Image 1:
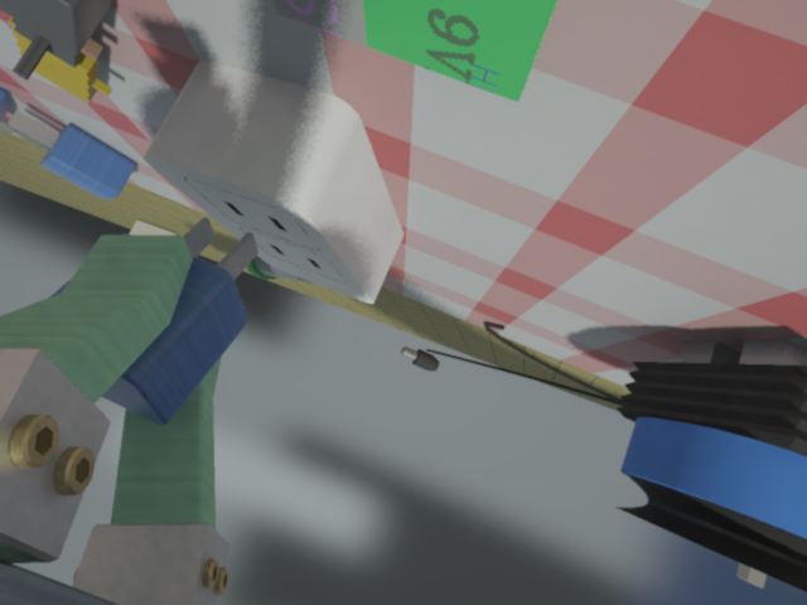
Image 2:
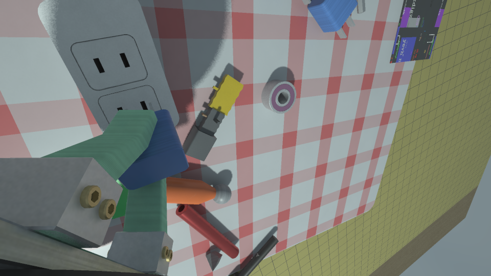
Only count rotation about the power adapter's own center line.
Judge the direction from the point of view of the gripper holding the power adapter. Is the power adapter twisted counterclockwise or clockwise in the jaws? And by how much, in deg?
0°
